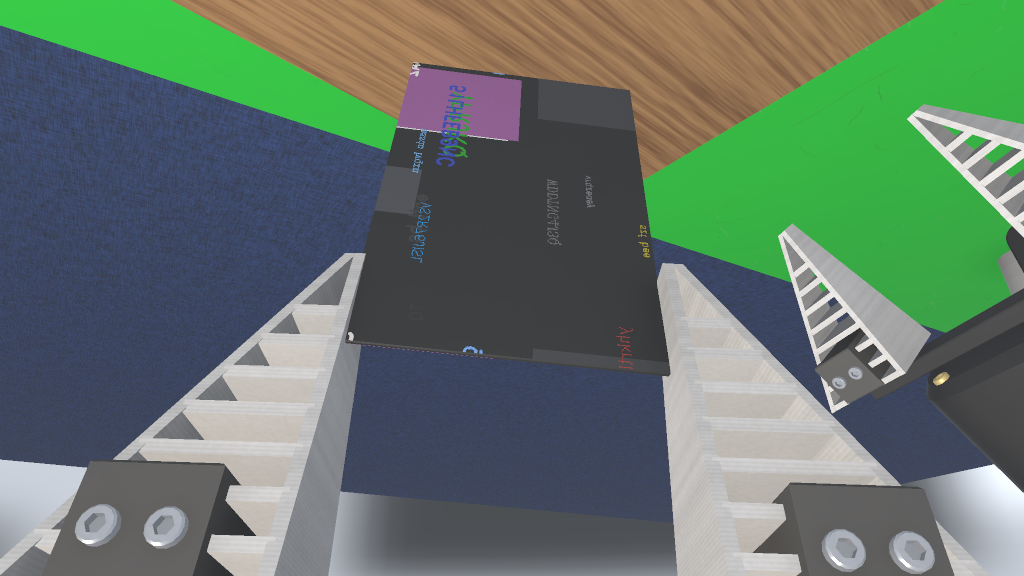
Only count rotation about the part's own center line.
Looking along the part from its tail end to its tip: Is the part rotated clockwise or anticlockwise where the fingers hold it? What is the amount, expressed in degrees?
Clockwise, 6°
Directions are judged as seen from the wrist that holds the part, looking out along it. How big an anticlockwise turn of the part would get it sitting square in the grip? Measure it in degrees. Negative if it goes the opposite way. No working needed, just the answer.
6
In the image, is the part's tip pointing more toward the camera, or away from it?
Away
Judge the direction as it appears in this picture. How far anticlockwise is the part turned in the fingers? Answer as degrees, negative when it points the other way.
-6
